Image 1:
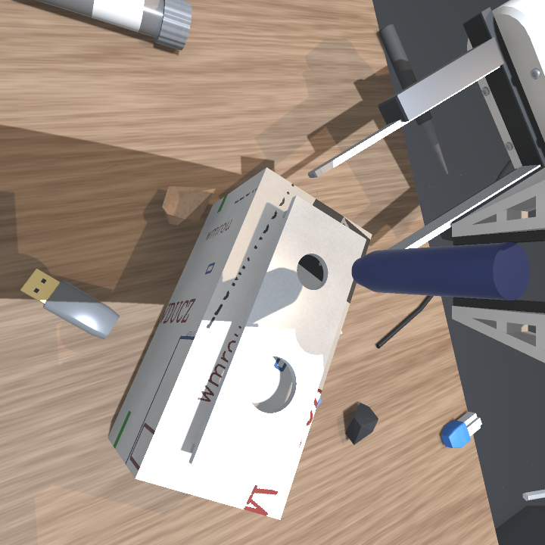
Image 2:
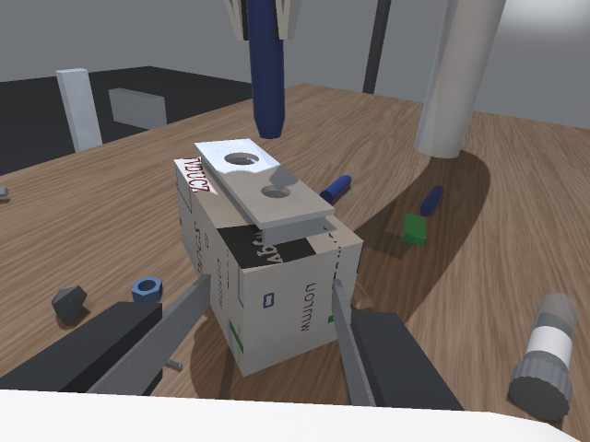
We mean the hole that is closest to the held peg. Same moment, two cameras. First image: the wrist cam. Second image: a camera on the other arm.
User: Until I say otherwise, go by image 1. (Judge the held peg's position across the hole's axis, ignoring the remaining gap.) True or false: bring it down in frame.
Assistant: False
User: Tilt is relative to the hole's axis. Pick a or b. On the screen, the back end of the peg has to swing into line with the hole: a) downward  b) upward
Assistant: b
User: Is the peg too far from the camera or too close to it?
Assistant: Too far from the camera, by 2.2 mm.
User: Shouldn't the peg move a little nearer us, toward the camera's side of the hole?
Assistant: Yes
